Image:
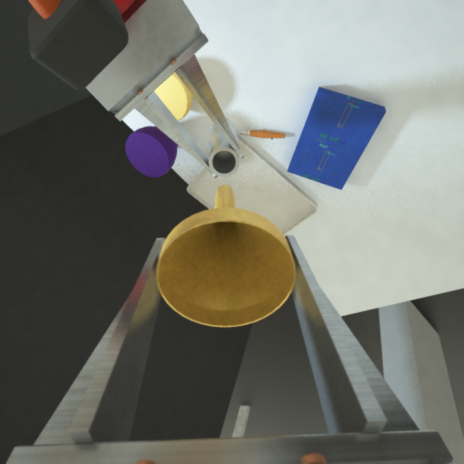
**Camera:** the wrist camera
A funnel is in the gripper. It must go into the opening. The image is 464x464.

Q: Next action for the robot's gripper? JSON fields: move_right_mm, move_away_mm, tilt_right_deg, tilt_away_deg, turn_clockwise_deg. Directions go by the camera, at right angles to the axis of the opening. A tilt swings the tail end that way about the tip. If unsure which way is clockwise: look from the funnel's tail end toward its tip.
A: {"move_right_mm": 0.0, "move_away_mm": 0.0, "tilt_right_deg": 0, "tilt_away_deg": 0, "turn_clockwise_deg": 0}
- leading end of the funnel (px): (224, 192)
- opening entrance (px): (224, 162)
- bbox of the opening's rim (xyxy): [212, 150, 235, 173]
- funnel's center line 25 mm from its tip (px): (225, 208)
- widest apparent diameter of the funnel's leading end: 17 px
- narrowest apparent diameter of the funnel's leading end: 15 px
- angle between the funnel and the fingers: 0.0 degrees
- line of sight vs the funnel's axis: 23.7 degrees
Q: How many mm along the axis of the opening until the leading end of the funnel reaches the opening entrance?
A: Can't tell exactly from this far: about 50 to 77 mm. A closer look would help.
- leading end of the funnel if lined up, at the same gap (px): (224, 192)
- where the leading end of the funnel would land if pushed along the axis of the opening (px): (224, 162)
